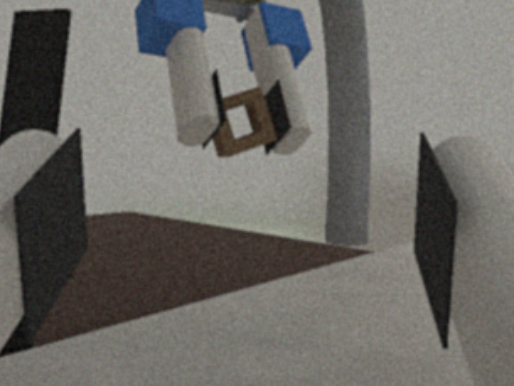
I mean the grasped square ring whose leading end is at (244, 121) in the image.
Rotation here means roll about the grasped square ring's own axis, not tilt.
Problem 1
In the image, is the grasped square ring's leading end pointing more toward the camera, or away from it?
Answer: Toward
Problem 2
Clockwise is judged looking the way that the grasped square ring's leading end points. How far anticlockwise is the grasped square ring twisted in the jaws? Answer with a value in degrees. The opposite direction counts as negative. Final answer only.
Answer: -23
